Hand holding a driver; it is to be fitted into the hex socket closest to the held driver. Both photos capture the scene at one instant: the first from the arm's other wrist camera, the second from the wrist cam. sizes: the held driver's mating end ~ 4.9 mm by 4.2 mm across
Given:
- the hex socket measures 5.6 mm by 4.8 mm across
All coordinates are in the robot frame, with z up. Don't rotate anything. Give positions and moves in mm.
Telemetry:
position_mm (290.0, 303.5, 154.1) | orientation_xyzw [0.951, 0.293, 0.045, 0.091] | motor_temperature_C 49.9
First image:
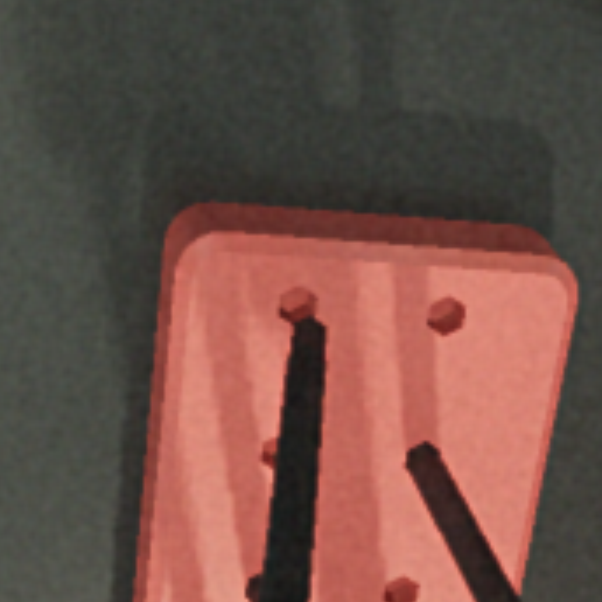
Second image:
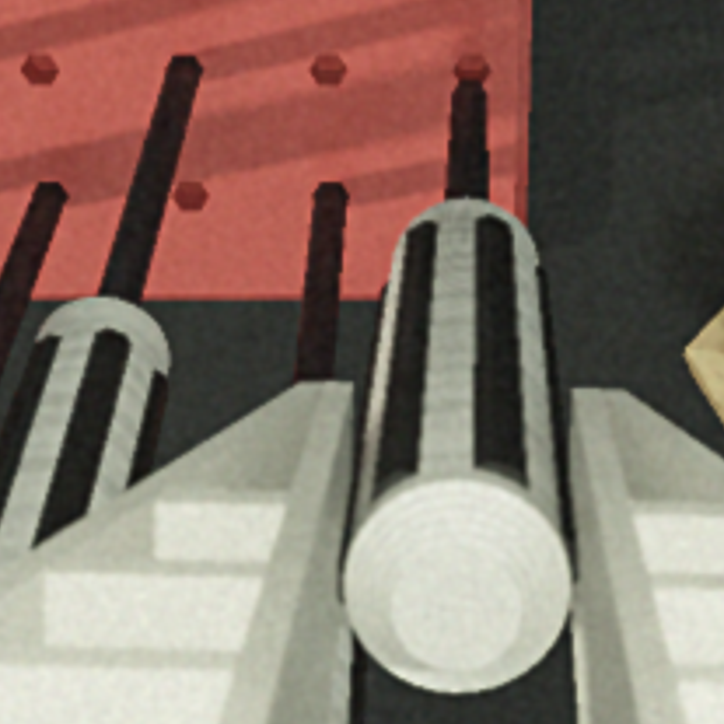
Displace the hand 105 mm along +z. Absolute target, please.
(290.0, 303.5, 259.1)
